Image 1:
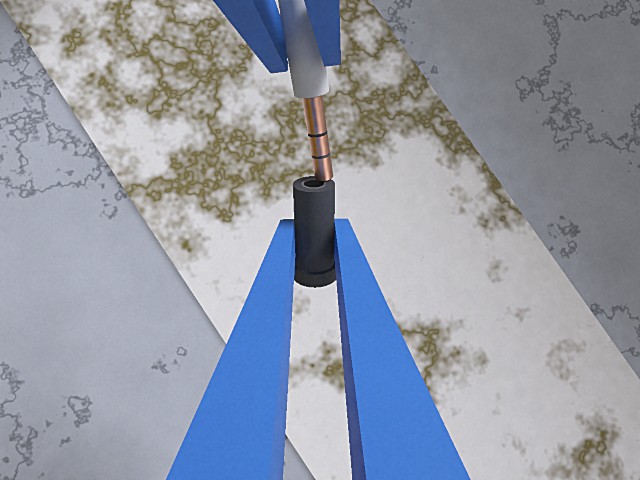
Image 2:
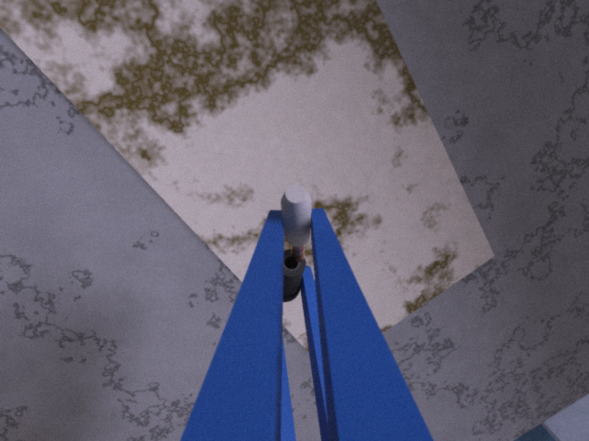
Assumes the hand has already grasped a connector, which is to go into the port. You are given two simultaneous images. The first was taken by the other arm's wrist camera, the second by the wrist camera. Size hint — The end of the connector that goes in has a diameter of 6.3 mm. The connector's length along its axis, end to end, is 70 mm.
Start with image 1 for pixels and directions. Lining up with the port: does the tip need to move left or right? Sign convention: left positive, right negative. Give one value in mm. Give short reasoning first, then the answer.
Tip at (324, 179), port at (313, 183)
Gap along the axis ≈ 0.5 mm
Pushed straight in, it lands at (324, 180)
Its miss has a component of 10.7 px right
Scale that way ≈ 2.92 px/mm
Offset = 10.7 / 2.92 = 3.7 mm
Final answer: 3.7

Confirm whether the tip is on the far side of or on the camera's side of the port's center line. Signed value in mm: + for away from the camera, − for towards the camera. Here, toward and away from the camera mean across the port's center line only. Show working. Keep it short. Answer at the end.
Image 1: tip at (324, 179), port at (313, 183)
Image 2: tip at (298, 256), port at (291, 262)
Let g be the gap along the axis, d the offset away from image 1's camera, and s the offset to the right in image 1
s ≈ 3.7 mm
In image 1 it looks 1.5 mm out along the axis: 0.92 g + 0.38 d = 1.5
In image 2 it looks 3.7 mm out along the axis: 0.38 g + 0.86 d + 0.33 s = 3.7
Solving: g = 0.5 mm, d = 2.6 mm
Final answer: 2.6

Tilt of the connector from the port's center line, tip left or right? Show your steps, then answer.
Tip at (324, 179)
50 mm back along its center line: (301, 23)
If it were straight, that would be at (324, 19)
The difference has a component of 23.3 px left
At about 3.44 px/mm, that's 23.3 / 3.44 = 6.8 mm
Its tail end leans asin(6.8 / 50) = 8° that way, so its tip points right
Final answer: Right

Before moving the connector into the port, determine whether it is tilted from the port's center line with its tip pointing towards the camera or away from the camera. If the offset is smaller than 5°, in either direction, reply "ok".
ok
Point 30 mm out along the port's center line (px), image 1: (312, 93)
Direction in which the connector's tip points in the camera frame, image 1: [0.14, 0.83, 0.54]
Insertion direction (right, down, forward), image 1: [0.01, 0.87, 0.49]
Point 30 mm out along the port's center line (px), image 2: (298, 236)
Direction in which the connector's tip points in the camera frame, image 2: [0.02, 0.39, 0.92]
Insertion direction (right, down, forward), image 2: [-0.11, 0.46, 0.88]
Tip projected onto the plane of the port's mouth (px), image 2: (298, 256)

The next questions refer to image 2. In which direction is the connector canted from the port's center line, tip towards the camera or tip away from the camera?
Away

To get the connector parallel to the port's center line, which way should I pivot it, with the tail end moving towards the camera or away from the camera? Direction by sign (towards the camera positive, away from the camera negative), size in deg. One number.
-6
